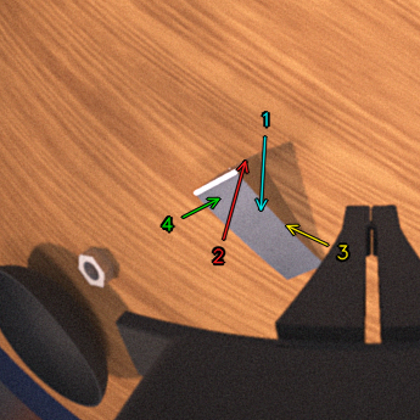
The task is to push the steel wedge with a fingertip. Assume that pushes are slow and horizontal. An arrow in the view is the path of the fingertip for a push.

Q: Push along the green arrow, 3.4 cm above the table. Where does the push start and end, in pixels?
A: From (182, 217) to (218, 198)

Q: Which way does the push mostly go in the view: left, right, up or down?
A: right

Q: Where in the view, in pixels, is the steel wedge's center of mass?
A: (256, 211)

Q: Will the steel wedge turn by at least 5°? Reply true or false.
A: true
